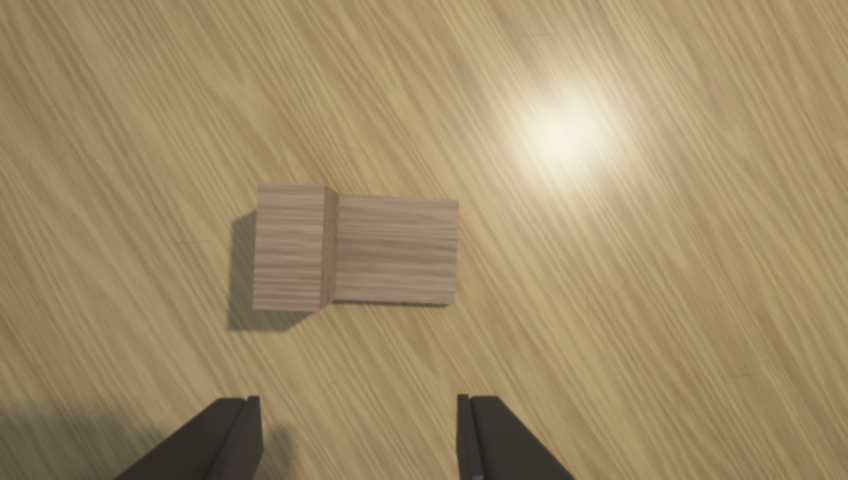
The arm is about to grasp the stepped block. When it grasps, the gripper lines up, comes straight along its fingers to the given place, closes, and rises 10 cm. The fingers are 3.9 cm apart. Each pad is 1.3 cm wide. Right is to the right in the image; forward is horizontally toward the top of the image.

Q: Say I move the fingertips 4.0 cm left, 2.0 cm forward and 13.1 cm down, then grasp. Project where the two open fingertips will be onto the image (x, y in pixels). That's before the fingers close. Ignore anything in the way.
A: [248, 278] and [339, 277]

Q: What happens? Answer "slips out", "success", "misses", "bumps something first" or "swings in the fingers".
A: success
